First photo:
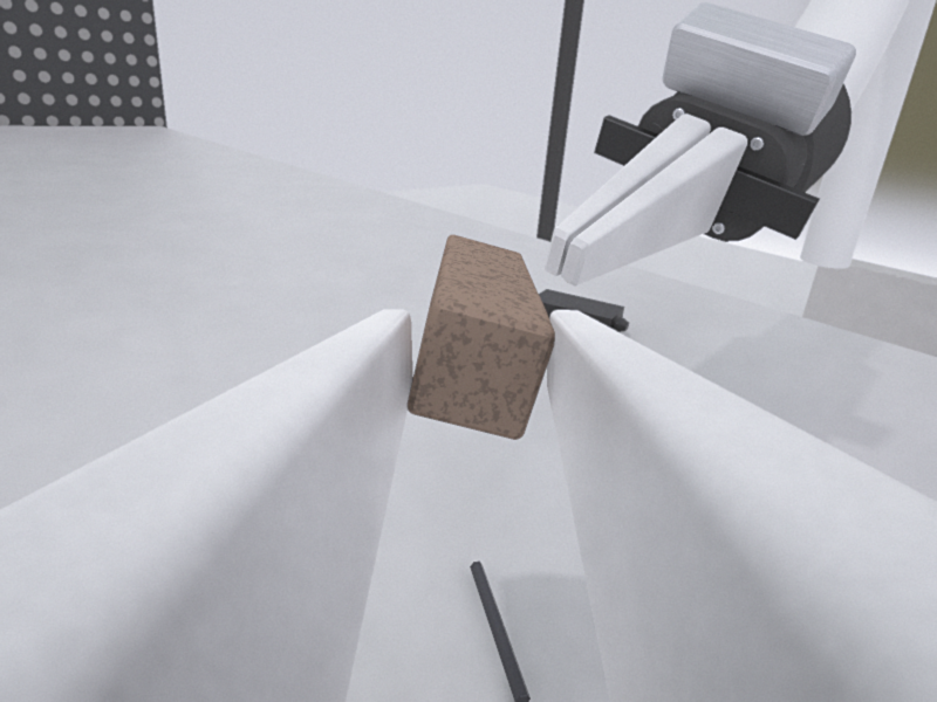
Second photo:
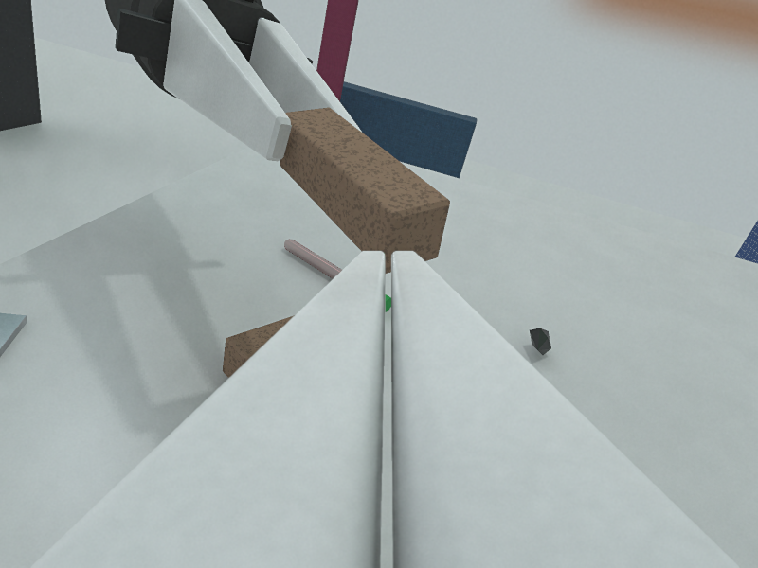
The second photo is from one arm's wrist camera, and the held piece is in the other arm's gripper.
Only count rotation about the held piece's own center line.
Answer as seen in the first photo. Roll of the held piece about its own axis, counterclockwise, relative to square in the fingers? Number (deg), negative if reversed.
-15
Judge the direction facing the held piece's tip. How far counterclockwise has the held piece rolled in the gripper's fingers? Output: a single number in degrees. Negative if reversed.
+15
